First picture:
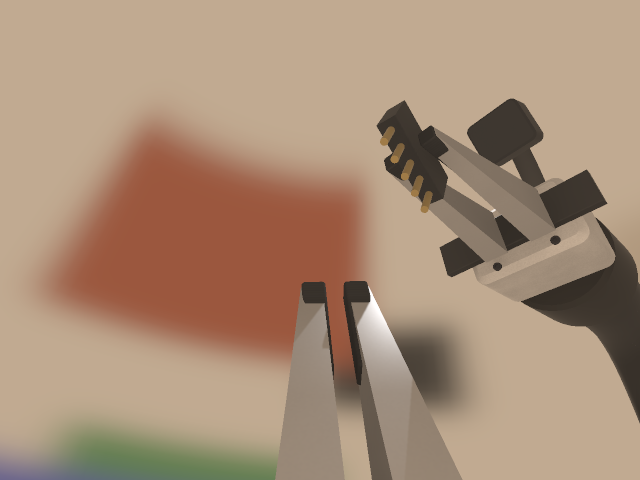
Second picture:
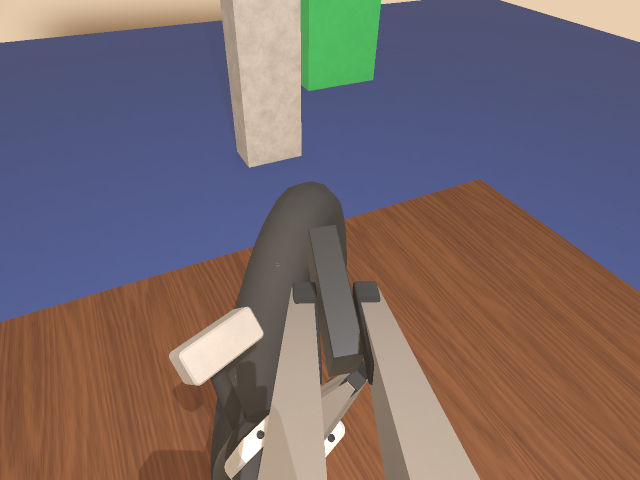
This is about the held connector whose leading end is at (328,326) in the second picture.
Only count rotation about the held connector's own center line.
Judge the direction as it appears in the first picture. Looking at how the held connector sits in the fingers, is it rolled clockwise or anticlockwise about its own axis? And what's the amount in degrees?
Clockwise, 8 degrees

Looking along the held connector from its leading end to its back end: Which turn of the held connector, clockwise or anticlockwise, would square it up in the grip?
Anticlockwise

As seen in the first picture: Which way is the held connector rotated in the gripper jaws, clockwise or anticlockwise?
Clockwise
